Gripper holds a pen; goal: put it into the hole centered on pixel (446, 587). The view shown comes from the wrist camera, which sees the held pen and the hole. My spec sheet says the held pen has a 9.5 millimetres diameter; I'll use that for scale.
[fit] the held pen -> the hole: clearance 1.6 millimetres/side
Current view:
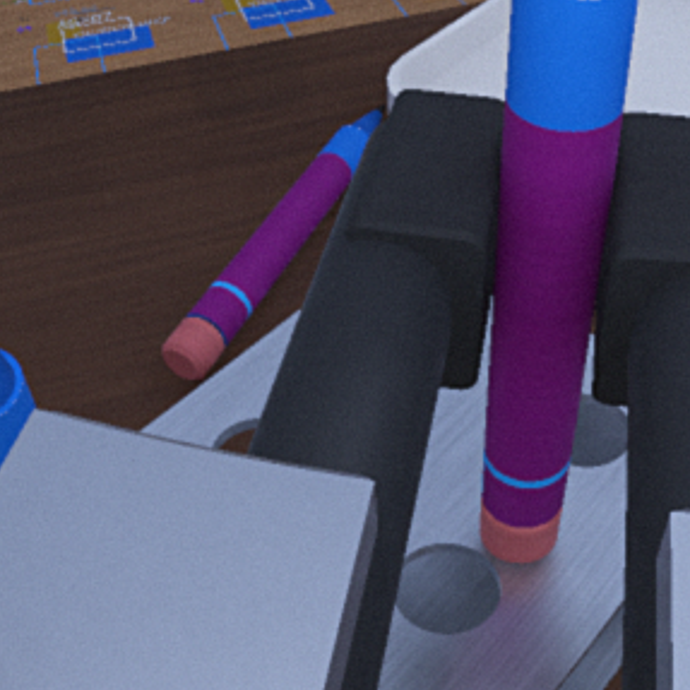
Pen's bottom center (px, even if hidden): (518, 534)
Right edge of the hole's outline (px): (501, 591)
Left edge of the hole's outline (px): (391, 582)
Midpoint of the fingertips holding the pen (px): (556, 180)
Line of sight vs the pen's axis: 31°
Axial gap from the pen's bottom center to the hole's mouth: 0.2 mm
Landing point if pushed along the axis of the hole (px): (518, 535)
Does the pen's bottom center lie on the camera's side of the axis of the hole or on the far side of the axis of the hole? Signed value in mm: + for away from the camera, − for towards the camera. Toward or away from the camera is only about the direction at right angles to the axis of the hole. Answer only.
8.2
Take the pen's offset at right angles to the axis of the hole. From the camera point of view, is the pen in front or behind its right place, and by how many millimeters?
Behind, 8.2 mm
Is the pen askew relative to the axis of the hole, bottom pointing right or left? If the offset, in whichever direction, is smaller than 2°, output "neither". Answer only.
neither
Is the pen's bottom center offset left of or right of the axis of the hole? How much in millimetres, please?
Right, 8.0 mm
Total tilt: 0°
